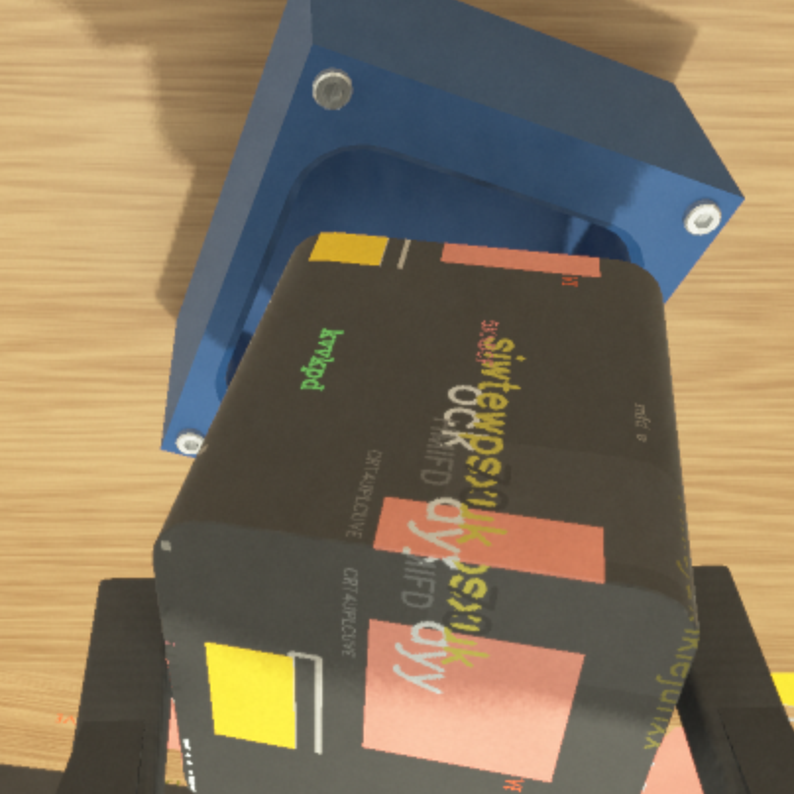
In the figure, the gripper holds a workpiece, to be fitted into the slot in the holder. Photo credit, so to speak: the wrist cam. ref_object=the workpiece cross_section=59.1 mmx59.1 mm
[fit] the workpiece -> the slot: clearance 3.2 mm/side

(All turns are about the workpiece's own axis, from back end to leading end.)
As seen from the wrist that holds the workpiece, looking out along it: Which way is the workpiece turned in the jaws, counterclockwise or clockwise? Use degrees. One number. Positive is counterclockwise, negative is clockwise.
-1
